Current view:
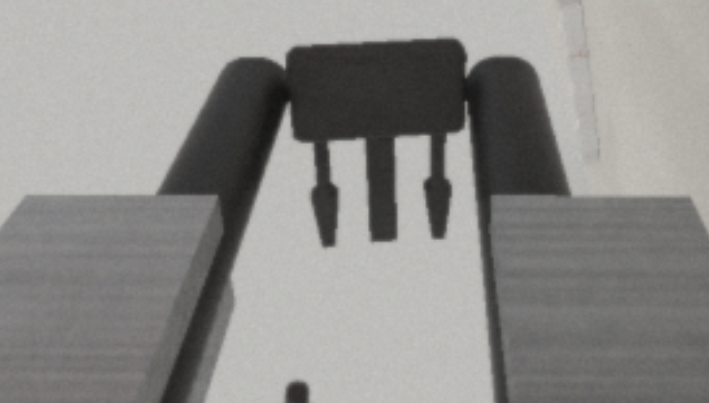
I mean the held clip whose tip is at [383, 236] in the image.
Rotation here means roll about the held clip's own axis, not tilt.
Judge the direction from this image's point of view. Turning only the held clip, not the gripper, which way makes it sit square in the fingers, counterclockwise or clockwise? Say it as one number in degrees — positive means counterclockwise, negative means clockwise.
-7

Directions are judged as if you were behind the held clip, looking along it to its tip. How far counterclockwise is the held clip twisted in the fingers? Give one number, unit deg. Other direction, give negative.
7

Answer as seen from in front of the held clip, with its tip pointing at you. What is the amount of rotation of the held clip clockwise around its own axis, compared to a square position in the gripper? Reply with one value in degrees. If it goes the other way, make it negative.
7

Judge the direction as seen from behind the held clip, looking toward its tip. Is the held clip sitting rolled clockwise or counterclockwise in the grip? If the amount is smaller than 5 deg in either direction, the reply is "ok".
counterclockwise
